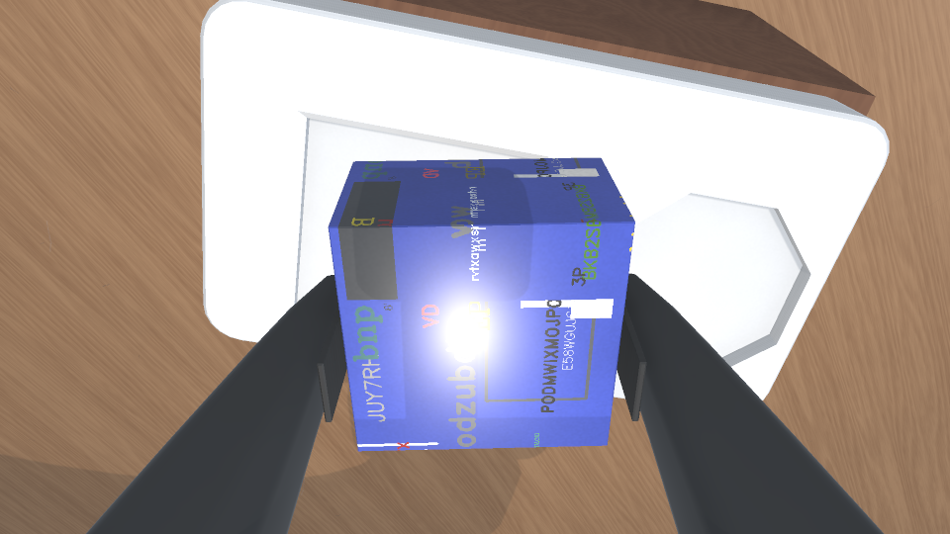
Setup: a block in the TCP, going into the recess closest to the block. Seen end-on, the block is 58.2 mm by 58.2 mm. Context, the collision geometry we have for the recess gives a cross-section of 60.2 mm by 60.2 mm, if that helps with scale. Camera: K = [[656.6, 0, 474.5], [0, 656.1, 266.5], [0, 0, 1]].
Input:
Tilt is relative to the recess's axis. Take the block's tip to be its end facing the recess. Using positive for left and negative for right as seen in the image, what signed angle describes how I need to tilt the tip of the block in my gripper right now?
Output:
-2°
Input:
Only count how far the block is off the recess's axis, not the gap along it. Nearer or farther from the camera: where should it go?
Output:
farther
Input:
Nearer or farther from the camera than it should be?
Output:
nearer
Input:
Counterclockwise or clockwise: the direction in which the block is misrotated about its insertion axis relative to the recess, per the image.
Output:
counterclockwise
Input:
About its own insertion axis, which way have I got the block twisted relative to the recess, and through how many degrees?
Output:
Counterclockwise, through 11 degrees.
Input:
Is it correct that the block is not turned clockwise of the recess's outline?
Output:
Yes
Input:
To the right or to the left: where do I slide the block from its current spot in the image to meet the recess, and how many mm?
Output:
To the left, 19.2 mm
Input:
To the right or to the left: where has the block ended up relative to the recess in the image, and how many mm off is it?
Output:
To the right, 19.2 mm
